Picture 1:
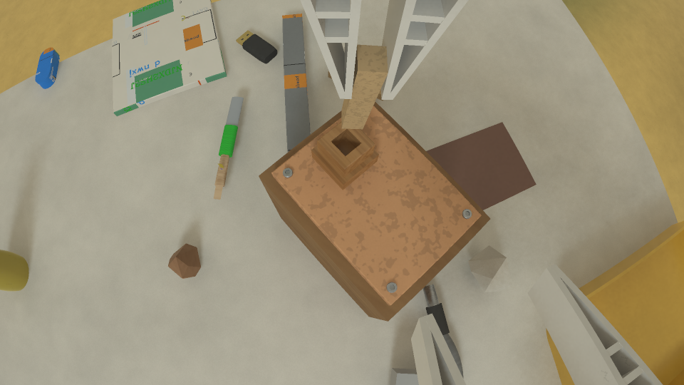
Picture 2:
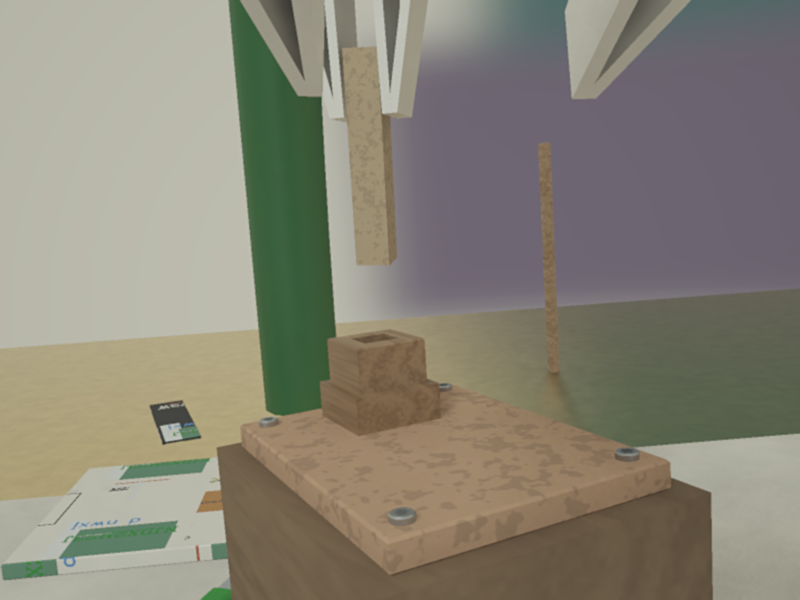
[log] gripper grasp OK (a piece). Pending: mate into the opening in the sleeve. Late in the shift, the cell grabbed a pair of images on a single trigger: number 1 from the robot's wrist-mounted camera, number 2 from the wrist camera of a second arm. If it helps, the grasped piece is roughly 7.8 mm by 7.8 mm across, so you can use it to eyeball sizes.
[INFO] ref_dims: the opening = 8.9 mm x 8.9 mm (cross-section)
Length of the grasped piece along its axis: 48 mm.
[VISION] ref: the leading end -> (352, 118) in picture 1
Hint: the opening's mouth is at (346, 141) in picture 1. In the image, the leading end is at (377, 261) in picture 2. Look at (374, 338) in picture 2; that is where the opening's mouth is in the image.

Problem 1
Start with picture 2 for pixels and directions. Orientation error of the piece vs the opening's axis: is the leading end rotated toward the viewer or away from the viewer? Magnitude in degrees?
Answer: 9 degrees away
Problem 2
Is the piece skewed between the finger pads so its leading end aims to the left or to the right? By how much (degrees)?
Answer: 3 degrees left
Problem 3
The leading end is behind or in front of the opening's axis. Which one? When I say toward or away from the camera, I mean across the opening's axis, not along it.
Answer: behind
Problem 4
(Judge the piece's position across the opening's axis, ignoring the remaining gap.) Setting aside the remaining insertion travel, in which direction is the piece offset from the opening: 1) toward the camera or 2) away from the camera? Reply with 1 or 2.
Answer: 2
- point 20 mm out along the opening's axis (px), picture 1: (348, 119)
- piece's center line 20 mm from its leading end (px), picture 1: (359, 98)
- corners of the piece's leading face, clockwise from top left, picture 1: (341, 108), (362, 109), (362, 129), (341, 128)
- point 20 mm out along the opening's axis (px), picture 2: (368, 253)
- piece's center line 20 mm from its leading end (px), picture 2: (372, 175)
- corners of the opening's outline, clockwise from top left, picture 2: (349, 338), (383, 333), (400, 337), (365, 343)
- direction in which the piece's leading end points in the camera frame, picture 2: [0.05, 0.96, 0.29]
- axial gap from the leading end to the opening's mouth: 18 mm
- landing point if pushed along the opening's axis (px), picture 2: (382, 336)
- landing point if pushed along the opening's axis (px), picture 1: (349, 139)
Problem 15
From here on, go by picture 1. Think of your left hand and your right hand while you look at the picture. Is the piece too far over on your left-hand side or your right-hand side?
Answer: It's too far over on the right-hand side.
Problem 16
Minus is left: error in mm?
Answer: 1 mm
